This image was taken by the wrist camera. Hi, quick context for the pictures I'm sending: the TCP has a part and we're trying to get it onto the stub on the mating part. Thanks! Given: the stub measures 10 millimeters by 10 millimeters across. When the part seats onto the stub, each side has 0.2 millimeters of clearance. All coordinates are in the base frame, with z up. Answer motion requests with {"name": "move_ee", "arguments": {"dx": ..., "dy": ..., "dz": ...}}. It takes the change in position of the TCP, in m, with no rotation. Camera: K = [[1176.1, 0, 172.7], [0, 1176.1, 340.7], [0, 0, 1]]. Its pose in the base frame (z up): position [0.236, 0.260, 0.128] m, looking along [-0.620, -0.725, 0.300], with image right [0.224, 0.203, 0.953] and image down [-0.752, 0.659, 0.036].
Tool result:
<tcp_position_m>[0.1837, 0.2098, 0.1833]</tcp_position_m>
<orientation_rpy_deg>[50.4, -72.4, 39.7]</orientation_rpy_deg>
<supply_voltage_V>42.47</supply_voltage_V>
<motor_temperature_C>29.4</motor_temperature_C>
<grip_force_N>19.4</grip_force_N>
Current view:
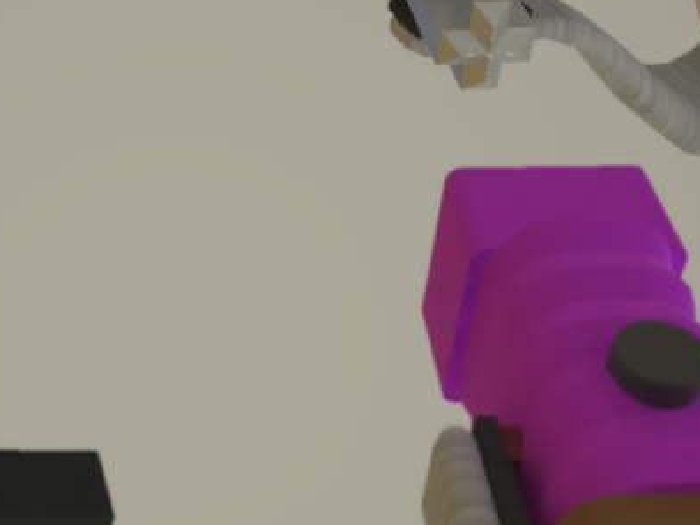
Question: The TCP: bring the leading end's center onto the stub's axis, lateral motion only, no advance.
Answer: {"name": "move_ee", "arguments": {"dx": 0.0042, "dy": 0.0004, "dz": 0.0022}}
